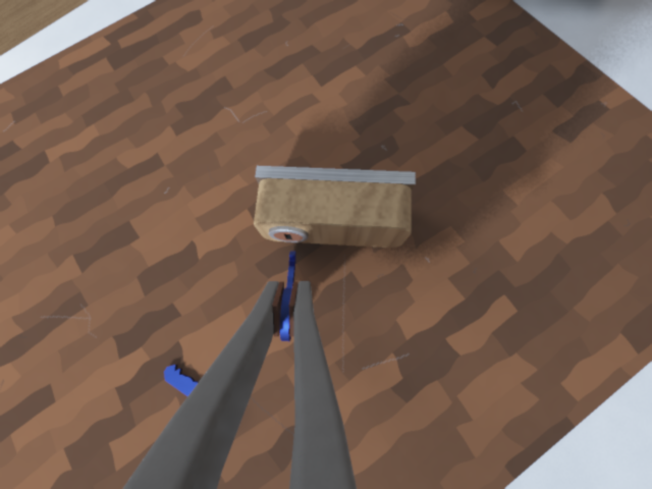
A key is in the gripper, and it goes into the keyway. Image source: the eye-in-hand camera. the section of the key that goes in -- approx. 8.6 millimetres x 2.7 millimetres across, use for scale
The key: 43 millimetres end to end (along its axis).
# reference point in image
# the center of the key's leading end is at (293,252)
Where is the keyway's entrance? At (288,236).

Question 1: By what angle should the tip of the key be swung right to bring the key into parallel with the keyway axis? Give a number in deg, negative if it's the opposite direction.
1
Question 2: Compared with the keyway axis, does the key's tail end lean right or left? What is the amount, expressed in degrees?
1° right
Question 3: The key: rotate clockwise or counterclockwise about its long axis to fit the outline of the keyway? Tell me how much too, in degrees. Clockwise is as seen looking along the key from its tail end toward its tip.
Can't tell exactly from this view: probably between 13° clockwise and 15° counterclockwise. I'd look again from closer, or from another side.
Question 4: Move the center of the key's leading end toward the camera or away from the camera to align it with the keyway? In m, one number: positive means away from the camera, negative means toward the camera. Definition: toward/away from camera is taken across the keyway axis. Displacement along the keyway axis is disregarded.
-0.0021
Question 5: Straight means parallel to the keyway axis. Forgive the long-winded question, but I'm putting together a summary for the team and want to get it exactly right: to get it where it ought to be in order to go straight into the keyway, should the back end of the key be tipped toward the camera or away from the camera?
Away
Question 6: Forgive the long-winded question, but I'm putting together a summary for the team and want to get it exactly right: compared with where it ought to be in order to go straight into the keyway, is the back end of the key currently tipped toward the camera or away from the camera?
Toward
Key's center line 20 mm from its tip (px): (289,291)
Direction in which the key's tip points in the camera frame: [0.05, -0.94, 0.35]
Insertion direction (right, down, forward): [0.07, -0.96, 0.27]
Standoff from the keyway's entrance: 0.0070 m
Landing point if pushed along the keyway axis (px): (294,238)
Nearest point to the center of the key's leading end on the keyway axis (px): (286,250)
